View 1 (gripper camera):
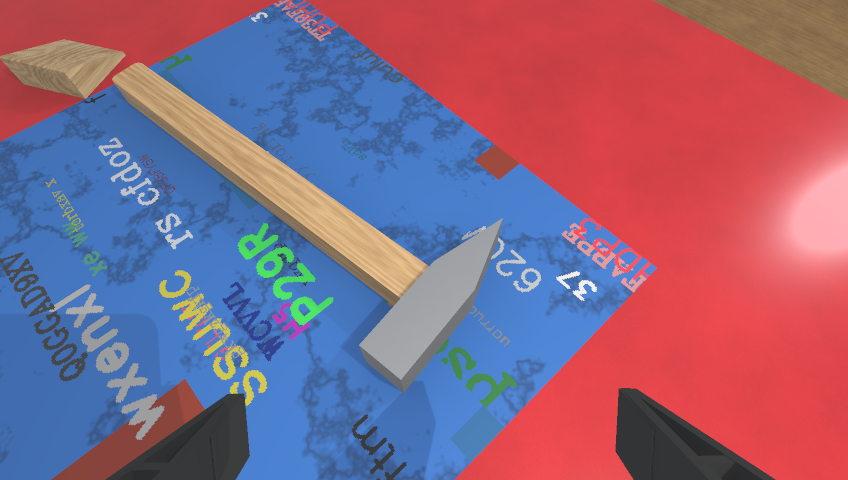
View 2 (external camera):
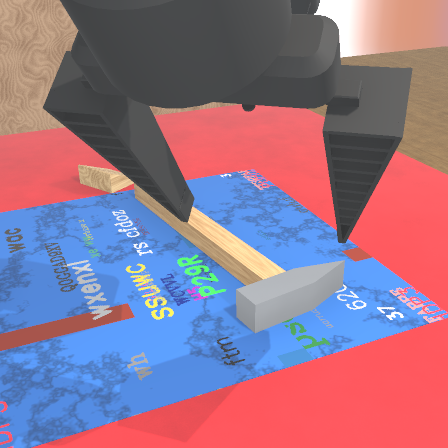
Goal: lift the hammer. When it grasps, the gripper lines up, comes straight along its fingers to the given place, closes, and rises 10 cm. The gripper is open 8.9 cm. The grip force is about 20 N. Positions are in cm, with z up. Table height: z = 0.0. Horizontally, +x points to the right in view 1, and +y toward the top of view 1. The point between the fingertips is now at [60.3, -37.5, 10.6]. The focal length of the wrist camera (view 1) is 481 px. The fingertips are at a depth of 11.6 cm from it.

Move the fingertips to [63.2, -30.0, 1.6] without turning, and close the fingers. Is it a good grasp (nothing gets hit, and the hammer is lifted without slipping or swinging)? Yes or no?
No

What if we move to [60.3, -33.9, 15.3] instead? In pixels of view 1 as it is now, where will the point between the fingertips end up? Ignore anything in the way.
[429, 184]

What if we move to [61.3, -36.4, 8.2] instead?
[463, 395]

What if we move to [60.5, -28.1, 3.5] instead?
[433, 237]

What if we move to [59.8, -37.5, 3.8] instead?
[418, 456]
